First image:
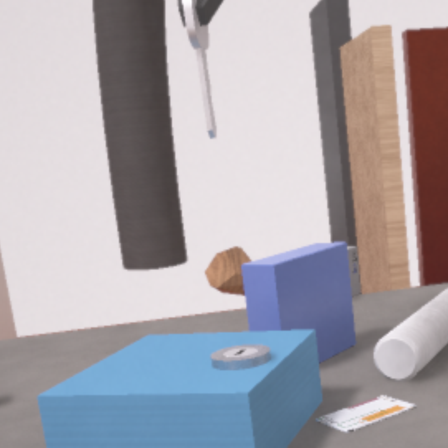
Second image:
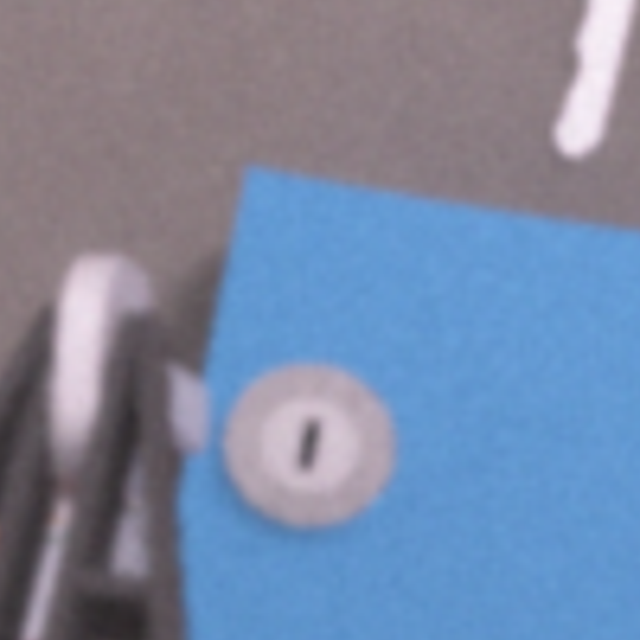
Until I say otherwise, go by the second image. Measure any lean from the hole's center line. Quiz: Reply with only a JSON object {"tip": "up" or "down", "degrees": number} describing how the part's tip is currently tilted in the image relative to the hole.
{"tip": "down", "degrees": 1.7}
